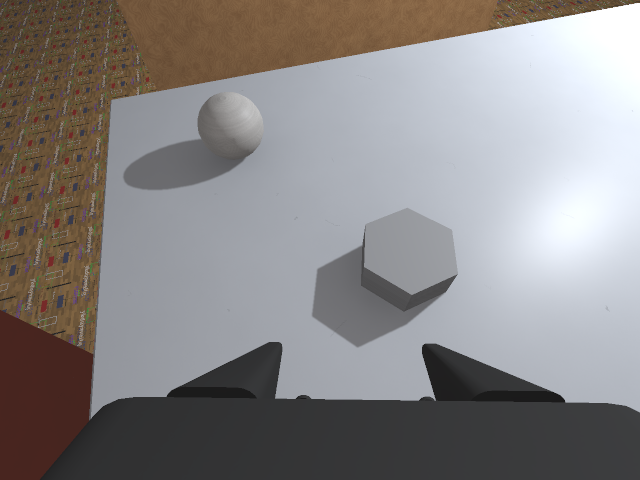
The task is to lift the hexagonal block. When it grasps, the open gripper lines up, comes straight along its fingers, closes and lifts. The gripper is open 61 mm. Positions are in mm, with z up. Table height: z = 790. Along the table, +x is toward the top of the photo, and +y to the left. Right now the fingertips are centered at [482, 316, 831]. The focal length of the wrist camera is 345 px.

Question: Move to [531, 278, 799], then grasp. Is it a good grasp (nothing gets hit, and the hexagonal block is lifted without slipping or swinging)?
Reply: Yes.

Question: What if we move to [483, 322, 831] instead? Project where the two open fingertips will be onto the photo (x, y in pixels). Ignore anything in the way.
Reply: [267, 343] and [406, 344]
